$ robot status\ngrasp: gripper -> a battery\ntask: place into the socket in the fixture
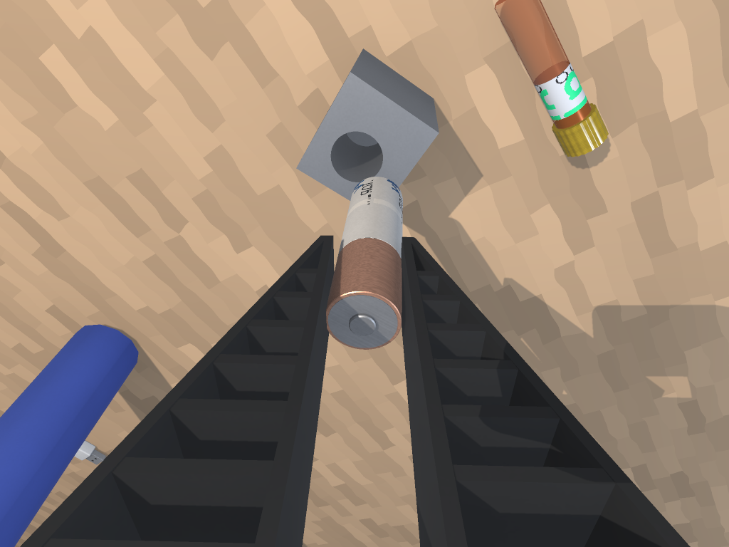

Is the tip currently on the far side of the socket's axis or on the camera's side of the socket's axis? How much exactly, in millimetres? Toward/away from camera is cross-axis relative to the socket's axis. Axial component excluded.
9.3 mm to the far side

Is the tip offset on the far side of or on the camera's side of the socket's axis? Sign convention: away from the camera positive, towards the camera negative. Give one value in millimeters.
9.3
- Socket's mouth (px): (356, 157)
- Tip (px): (377, 200)
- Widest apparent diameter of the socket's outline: 53 px
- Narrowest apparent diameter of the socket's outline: 50 px
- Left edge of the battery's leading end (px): (351, 195)
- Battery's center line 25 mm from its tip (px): (372, 236)
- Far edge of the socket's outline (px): (352, 181)
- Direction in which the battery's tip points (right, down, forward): [0.08, -0.58, 0.81]
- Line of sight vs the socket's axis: 22°
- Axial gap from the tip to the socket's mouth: 11.6 mm
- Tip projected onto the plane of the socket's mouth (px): (379, 186)
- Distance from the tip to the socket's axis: 13.8 mm
